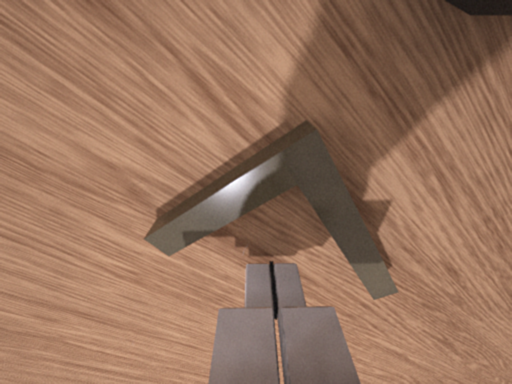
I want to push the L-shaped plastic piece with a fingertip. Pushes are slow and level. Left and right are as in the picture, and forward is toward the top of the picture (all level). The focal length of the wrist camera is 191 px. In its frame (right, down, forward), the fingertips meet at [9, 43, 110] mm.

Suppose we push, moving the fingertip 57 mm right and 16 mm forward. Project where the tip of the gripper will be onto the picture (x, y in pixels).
[379, 246]

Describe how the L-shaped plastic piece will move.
It slides, and turns counterclockwise by about 20° (seen from above).
